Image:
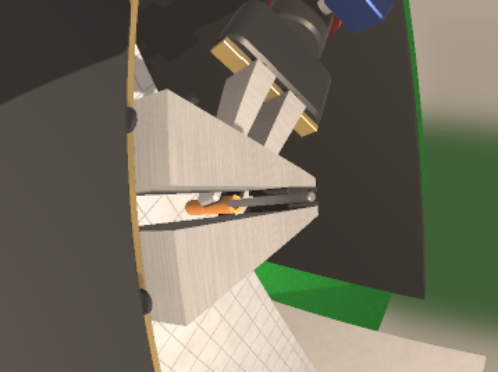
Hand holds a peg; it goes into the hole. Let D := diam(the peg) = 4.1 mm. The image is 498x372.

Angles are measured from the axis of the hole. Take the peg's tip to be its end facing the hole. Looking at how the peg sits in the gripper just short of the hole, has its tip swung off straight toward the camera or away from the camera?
Its tip has swung 2.7° away from the camera.
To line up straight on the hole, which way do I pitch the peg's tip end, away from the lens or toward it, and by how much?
Toward the lens, 2.7°
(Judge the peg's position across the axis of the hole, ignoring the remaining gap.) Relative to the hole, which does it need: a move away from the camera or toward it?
away
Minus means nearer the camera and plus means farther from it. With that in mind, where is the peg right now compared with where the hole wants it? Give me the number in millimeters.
-4.2 mm
